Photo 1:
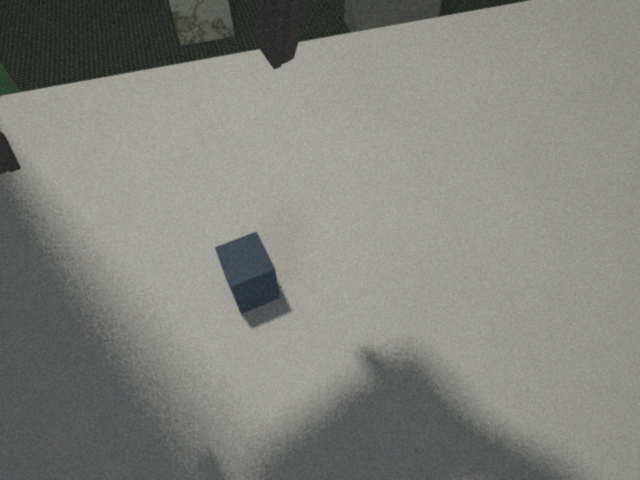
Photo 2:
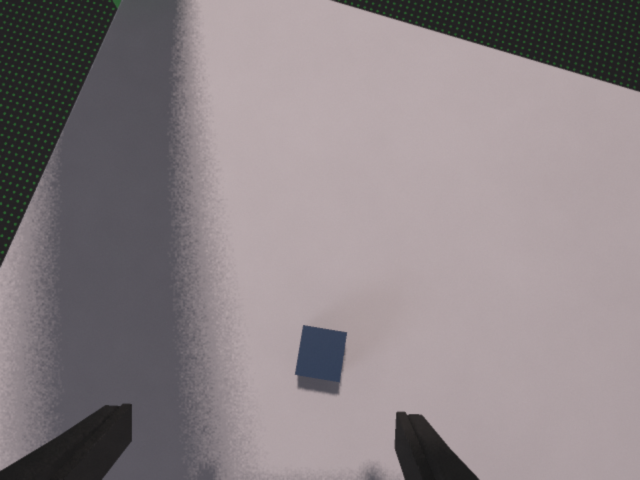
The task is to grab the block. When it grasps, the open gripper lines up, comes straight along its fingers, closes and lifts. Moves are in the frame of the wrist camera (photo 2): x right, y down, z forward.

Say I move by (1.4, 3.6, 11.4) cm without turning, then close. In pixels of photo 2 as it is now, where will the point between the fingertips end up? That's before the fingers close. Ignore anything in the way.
(323, 405)

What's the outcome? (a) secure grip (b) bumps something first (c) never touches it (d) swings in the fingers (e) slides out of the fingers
c
